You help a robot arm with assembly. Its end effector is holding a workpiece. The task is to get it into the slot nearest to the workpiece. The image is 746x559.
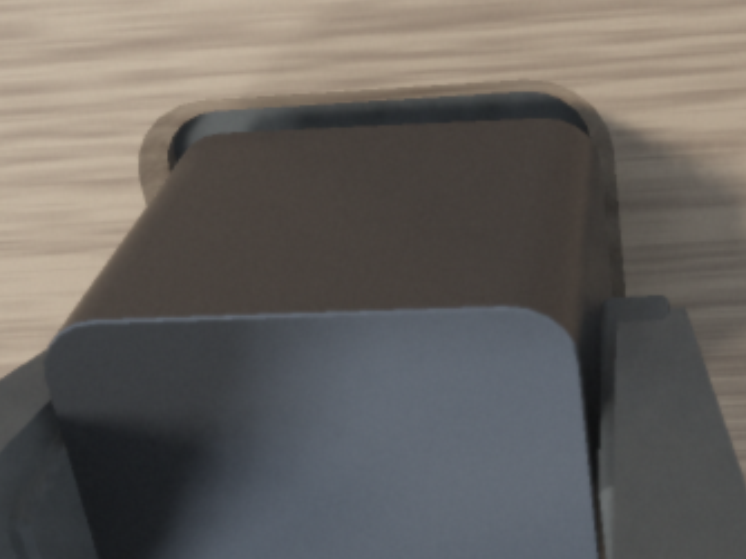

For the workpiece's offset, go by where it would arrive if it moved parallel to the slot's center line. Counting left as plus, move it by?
1.4 mm

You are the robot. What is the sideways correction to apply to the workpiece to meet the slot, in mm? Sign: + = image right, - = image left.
-1.4 mm

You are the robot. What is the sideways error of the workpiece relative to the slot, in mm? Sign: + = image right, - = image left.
+1.4 mm

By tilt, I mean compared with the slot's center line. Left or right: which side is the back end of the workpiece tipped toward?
Left

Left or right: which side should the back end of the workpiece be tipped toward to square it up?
Right

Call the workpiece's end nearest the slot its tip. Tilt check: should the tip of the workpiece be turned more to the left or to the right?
left

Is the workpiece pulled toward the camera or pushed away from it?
pulled

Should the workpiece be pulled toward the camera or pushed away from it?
pushed

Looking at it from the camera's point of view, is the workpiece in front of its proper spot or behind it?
front
